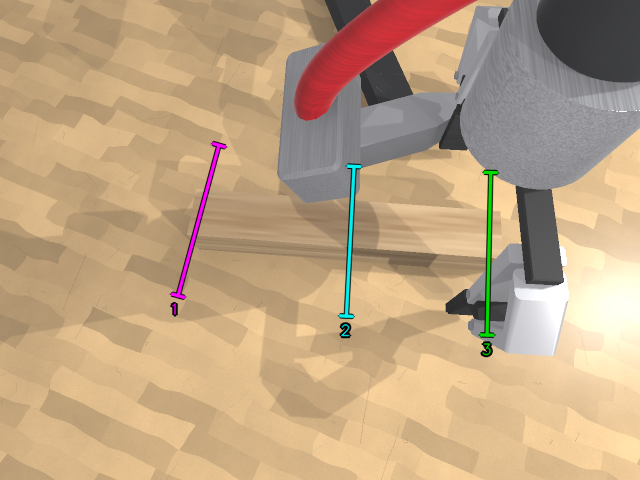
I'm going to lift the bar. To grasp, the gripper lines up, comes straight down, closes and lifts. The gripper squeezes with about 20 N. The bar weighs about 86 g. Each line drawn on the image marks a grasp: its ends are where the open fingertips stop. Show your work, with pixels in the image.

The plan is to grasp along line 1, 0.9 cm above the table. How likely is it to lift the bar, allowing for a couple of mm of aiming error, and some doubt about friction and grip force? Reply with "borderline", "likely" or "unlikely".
Open fingertips: [178, 295] and [219, 145]
Way in: clear.
The fingers overlap it by 1.8 cm from their tips.
Width at the pads: 2.9 cm
Once gripped, the pads press on it head-on.
Weight: about 86 g
Center of mass: [343, 230], 9.0 cm horizontally from the middle of where it's gripped
The pads can hold that.
Answer: likely
